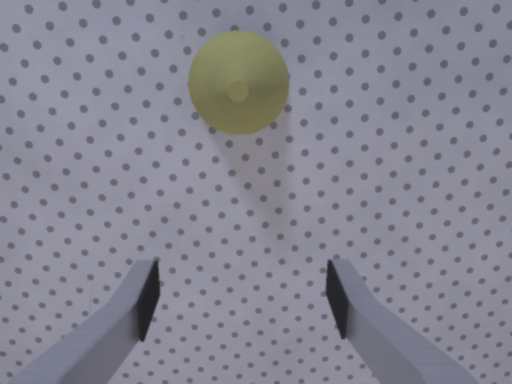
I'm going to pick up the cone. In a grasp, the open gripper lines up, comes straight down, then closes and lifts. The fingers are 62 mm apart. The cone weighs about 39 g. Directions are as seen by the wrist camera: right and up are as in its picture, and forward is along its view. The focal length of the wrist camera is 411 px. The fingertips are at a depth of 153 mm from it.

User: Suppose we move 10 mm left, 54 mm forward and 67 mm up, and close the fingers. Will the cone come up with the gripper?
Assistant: No
